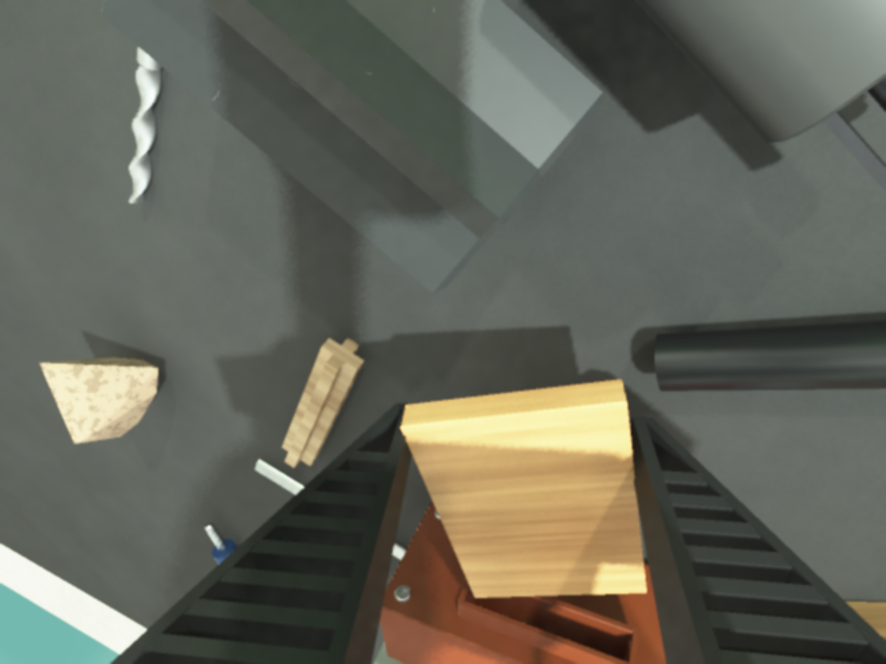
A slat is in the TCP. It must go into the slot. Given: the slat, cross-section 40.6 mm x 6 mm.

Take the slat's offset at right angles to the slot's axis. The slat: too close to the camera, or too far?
Too far

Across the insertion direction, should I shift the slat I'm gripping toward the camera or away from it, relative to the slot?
I should shift it toward the camera.

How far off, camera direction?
1.2 mm too far from the camera.

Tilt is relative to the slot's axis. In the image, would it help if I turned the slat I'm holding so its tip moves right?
No

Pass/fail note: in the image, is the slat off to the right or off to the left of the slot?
Off to the right

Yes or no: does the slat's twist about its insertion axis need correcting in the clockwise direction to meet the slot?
Yes

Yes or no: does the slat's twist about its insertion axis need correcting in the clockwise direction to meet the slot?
Yes
